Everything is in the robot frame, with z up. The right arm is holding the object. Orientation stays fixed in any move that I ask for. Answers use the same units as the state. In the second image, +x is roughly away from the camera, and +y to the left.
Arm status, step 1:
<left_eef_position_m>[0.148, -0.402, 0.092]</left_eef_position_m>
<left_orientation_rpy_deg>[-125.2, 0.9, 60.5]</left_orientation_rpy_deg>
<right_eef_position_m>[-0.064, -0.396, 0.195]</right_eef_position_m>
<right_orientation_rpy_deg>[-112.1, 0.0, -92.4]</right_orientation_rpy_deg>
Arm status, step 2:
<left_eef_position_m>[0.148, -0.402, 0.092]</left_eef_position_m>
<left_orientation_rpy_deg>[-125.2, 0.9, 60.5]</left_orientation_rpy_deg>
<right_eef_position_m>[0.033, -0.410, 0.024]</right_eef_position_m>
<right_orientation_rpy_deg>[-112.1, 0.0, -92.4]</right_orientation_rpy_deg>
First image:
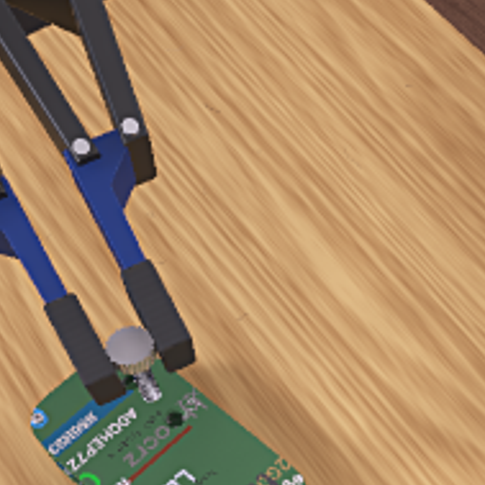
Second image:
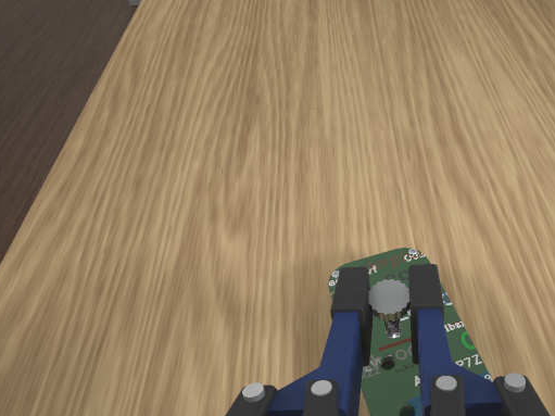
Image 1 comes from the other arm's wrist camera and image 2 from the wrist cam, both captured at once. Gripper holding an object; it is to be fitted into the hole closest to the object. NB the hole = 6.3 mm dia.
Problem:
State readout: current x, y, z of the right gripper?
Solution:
[0.033, -0.410, 0.024]

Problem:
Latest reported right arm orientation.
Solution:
[-112.1, 0.0, -92.4]

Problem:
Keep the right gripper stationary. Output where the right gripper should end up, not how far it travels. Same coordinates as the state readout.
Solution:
[0.033, -0.410, 0.024]
